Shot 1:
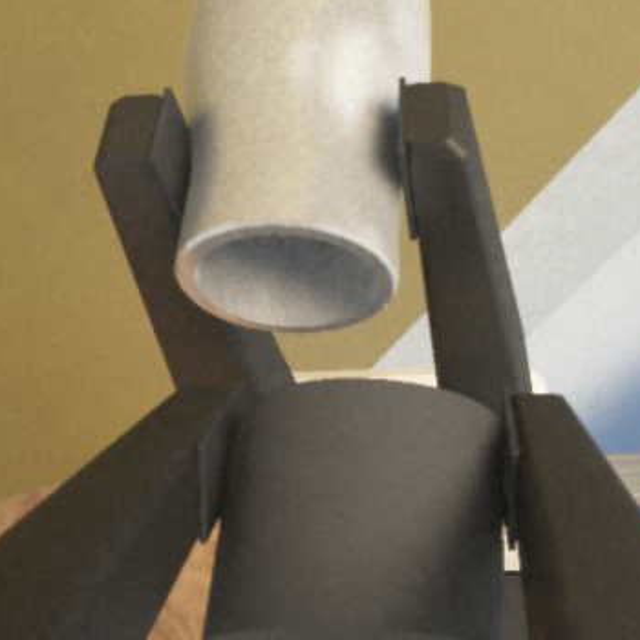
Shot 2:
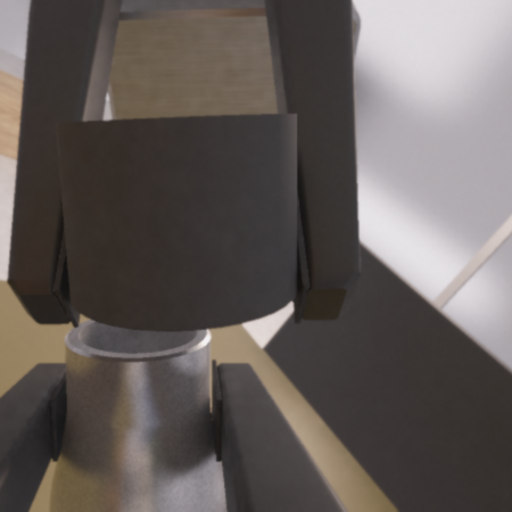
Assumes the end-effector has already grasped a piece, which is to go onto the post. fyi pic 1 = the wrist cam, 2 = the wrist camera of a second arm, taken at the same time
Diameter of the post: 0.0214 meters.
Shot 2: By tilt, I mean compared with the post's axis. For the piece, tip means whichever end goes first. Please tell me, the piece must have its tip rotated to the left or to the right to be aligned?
To the left.

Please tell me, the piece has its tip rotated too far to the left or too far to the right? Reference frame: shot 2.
Too far to the right.

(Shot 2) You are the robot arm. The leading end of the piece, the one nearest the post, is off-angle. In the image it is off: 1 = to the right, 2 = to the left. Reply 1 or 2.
1

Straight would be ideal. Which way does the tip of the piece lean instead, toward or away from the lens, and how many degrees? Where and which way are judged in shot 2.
Away from the lens, 2°

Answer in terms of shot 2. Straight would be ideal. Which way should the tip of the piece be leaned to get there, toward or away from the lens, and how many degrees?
Toward the lens, 2°

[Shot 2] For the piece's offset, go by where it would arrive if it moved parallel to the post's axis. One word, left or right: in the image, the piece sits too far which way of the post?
right

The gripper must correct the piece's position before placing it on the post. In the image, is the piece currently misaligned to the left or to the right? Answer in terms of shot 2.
To the right

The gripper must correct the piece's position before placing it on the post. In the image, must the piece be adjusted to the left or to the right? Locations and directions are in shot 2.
To the left

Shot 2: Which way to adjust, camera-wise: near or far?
Far.

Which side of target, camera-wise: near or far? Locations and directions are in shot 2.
Near.

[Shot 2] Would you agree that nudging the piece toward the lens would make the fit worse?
Yes
